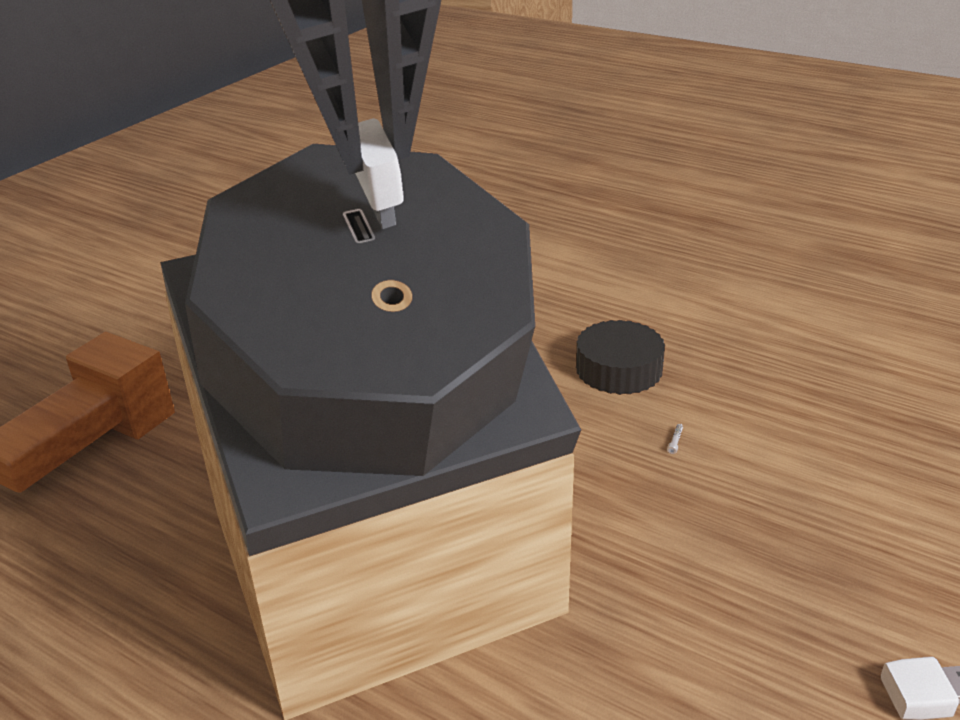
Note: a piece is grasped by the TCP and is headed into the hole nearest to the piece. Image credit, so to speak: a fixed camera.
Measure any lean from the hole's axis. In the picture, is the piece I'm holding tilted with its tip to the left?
No

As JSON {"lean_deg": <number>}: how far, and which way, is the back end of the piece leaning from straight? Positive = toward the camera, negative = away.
{"lean_deg": 3}

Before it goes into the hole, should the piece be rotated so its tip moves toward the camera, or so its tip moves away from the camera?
It should be rotated so its tip moves toward the camera.

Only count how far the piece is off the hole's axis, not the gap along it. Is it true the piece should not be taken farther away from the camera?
Yes

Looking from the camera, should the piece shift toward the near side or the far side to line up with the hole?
Near side

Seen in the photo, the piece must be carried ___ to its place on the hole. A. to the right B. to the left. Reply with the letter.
B

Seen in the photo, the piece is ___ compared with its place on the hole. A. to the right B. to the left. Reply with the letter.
A

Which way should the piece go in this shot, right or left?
It should go left.
